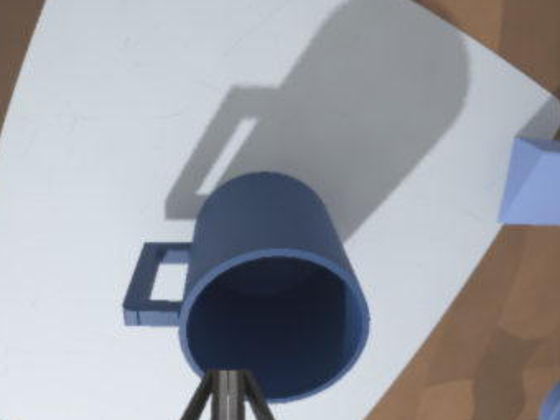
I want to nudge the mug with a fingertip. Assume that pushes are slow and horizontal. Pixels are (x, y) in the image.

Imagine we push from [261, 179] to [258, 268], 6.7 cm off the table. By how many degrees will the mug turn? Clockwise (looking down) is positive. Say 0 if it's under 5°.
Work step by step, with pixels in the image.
In the image, it goes mostly down.
The center of mass is at [256, 271]. Projected to the push's height, it's at [258, 293].
The push's line passes through the center of mass.
Pushing down, through the center of mass, slides it with almost no turn.
Answer: 0
